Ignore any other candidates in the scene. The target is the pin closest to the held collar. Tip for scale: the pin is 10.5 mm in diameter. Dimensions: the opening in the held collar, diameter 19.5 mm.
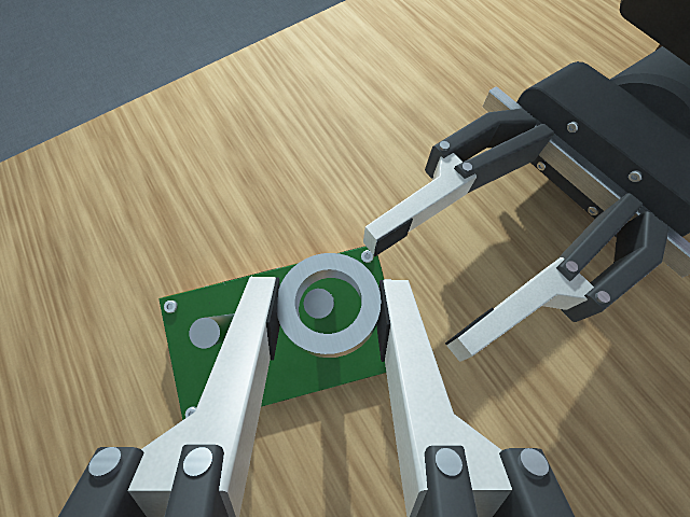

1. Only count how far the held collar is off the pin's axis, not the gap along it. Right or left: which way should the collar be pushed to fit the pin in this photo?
It should be pushed to the left.
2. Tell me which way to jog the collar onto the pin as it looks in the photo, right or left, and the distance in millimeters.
Left, 4.4 millimeters
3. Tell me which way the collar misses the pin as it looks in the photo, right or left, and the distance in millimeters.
Right, 4.4 millimeters
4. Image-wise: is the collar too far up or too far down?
Too far down
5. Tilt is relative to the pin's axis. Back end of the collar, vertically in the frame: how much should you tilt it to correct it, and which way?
17.5°, down
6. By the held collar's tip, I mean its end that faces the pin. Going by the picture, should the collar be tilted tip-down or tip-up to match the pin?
tip-up
